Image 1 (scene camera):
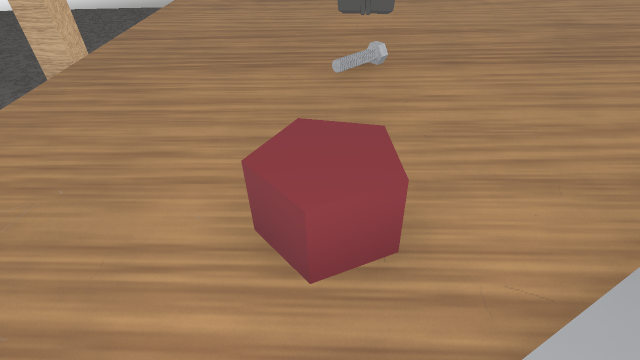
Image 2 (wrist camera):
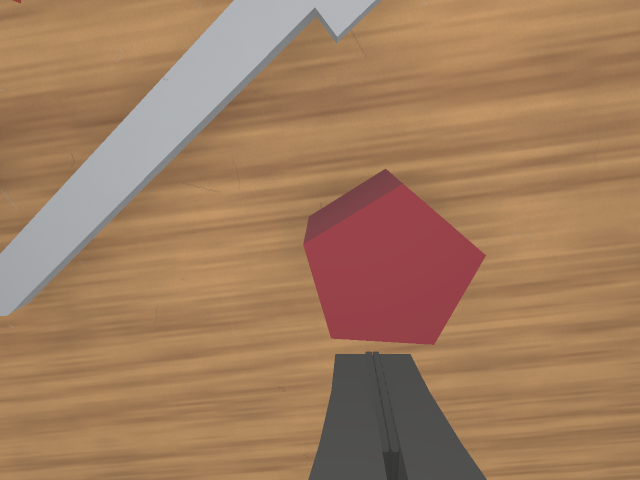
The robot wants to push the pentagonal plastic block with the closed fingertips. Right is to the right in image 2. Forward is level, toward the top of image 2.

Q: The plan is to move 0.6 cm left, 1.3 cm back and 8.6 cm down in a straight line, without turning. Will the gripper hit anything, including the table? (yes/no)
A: yes
